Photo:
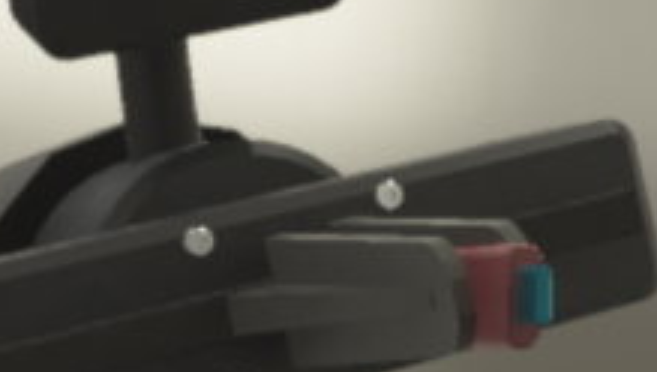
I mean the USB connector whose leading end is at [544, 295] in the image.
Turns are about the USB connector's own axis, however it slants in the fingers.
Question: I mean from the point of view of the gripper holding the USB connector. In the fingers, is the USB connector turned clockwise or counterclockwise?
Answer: Counterclockwise
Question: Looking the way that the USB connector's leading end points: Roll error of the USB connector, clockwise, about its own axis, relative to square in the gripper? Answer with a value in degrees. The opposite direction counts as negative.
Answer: -14.6
